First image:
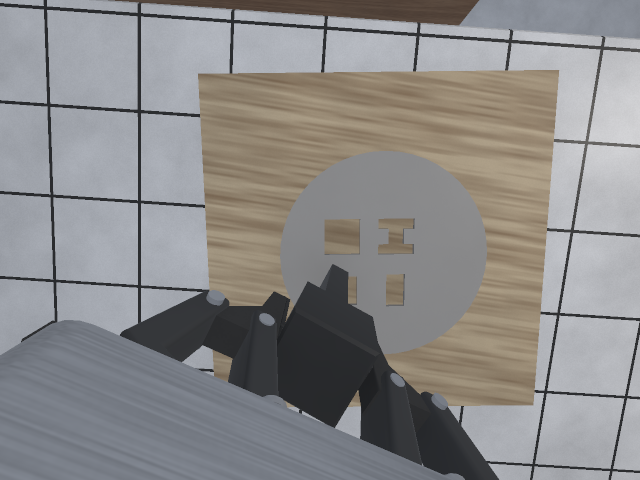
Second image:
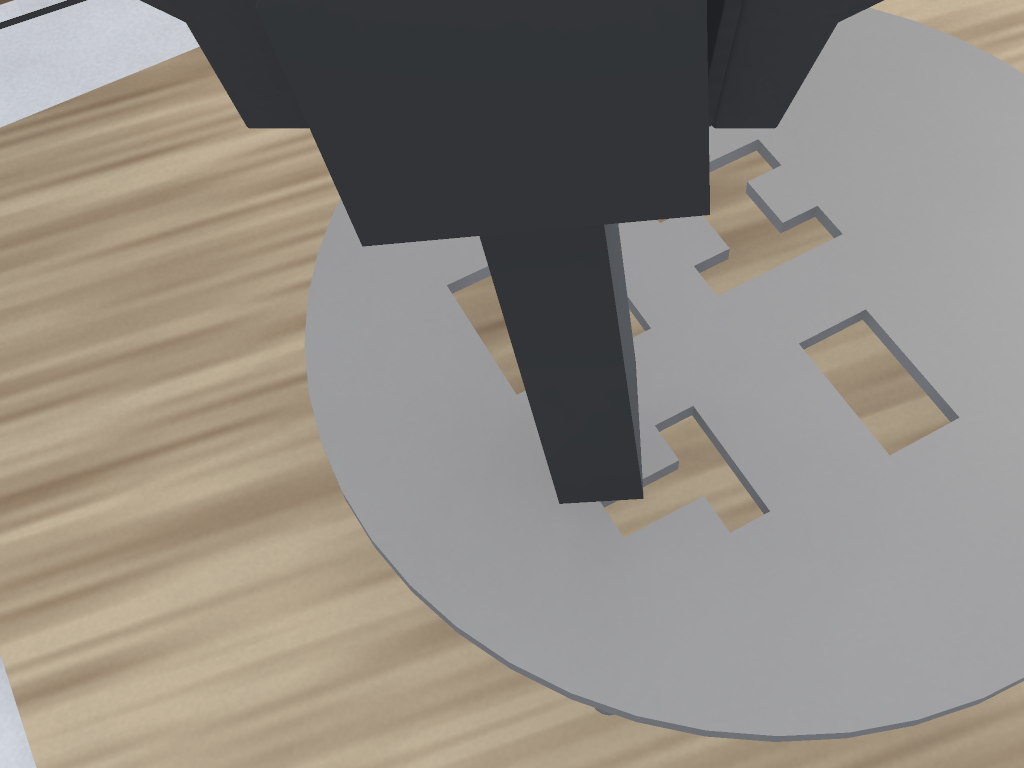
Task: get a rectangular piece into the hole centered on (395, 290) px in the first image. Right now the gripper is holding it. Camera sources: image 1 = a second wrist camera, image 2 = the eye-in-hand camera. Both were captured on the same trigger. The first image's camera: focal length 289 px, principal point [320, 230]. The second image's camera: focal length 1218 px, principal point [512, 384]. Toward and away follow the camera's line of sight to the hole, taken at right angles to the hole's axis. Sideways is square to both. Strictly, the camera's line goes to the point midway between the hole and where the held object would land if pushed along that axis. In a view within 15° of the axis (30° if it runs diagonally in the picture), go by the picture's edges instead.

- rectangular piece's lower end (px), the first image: [332, 282]
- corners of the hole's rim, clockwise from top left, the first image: [386, 274], [404, 274], [404, 306], [385, 306]
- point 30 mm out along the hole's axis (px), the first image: [410, 308]
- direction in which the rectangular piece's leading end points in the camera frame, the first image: [0.10, -0.11, 0.99]
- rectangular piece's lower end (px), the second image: [598, 430]
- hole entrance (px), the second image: [877, 379]
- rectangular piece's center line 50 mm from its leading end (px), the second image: [549, 187]
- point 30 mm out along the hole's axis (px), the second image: [928, 243]
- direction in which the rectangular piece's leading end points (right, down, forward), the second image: [0.15, 0.48, 0.87]
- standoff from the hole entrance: 8.4 mm
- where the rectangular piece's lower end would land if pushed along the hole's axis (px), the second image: [598, 461]
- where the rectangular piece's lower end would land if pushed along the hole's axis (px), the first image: [332, 278]

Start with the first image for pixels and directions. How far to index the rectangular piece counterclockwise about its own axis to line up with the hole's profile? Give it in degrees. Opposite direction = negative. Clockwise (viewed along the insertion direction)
28

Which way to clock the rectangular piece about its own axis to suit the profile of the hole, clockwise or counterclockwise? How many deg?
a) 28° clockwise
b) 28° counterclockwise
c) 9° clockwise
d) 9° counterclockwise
b

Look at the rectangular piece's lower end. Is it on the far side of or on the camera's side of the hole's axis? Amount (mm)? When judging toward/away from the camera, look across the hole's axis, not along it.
camera's side, 24.4 mm

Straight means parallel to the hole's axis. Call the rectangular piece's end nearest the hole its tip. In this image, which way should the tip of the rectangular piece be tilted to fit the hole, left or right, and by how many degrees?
Left, 5 degrees

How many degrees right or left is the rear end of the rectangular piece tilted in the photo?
5° left.

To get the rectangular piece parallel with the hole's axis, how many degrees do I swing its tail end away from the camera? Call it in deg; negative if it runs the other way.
3

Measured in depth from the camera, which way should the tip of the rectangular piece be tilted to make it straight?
Toward the camera

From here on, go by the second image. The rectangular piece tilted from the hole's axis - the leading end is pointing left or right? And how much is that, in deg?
right, 4°

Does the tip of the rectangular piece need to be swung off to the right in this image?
No.
